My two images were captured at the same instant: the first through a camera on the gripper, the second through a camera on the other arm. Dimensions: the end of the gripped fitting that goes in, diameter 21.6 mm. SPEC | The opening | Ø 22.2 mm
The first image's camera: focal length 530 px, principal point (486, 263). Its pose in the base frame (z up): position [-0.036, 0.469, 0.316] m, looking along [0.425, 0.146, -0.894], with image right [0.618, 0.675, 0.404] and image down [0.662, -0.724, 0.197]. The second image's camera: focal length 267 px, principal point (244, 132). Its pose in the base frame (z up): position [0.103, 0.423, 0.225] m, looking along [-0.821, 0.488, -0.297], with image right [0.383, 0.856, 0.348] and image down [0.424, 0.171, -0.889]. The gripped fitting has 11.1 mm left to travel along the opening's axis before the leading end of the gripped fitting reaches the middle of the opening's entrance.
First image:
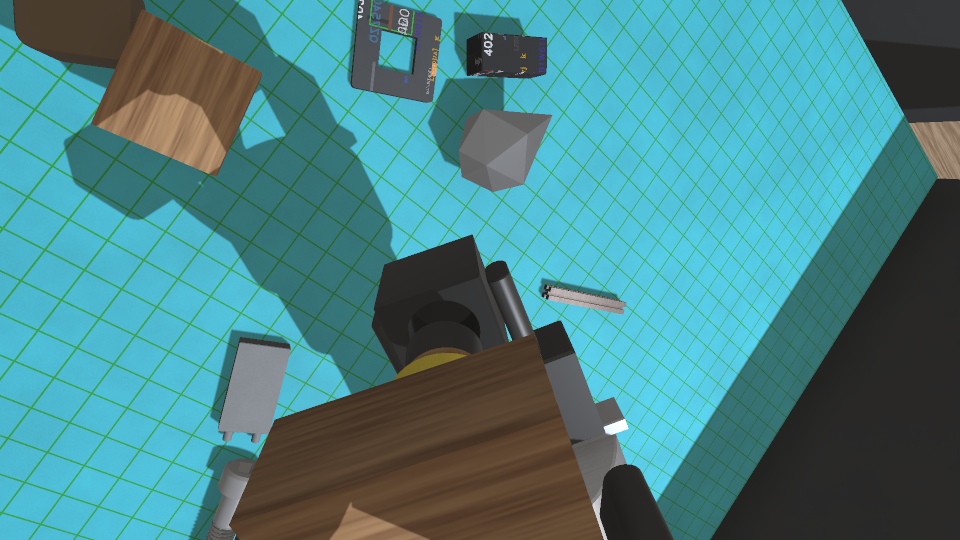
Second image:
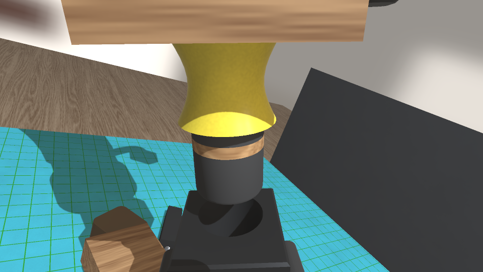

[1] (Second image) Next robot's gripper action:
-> It's lined up and straight, so slide it straight in.

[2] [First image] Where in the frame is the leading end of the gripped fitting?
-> (444, 352)

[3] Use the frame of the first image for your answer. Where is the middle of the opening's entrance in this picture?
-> (443, 333)

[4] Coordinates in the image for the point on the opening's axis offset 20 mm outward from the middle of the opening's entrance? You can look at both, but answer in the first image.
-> (444, 371)

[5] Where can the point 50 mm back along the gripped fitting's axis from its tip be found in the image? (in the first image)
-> (447, 487)

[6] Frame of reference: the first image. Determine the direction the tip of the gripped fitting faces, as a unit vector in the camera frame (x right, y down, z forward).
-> [-0.09, -0.38, 0.92]

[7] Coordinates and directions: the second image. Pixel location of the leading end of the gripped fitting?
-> (229, 185)

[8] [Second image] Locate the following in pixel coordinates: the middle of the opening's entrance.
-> (230, 212)

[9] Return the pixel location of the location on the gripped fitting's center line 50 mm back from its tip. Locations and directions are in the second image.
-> (224, 18)

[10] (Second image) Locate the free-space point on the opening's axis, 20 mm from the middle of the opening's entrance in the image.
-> (228, 161)

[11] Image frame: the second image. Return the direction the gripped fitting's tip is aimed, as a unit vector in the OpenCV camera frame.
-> [0.01, 0.93, 0.38]

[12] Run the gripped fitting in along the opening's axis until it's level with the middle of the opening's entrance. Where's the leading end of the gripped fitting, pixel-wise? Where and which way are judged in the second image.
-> (230, 212)

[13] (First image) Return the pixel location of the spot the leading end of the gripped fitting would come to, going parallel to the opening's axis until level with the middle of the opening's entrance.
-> (444, 332)

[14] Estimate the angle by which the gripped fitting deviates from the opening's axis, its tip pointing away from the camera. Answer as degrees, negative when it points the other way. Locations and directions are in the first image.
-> 1
